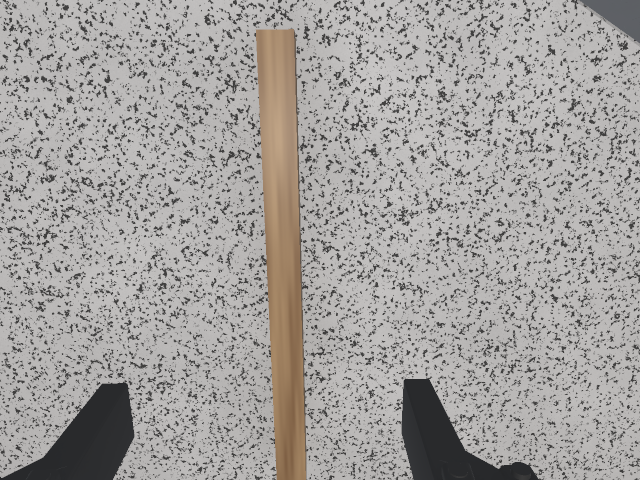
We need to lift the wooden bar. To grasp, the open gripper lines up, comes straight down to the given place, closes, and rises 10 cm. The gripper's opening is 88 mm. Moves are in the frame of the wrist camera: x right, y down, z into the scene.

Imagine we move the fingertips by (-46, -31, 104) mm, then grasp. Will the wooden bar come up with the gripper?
No.

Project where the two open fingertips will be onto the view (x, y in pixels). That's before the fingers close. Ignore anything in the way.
(115, 286) and (283, 284)

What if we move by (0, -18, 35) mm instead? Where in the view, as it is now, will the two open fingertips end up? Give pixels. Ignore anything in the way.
(163, 334) and (388, 331)

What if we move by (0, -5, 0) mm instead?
(131, 394) and (402, 390)

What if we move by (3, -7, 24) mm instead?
(163, 369) and (400, 366)

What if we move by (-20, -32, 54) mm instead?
(129, 294) and (335, 292)
